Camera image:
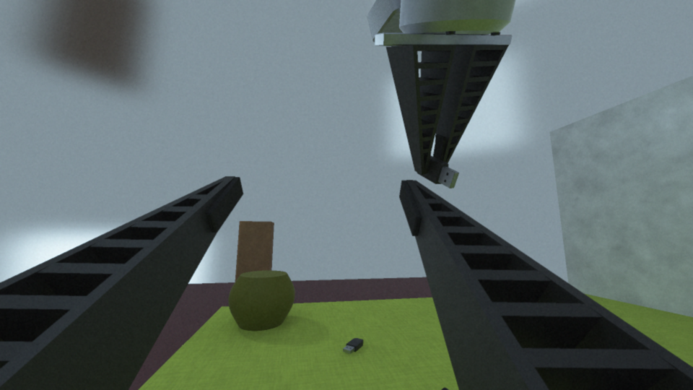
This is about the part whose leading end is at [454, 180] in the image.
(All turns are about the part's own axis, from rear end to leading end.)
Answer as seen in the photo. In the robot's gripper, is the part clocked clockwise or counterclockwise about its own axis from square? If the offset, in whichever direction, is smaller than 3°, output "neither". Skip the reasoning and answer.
Clockwise
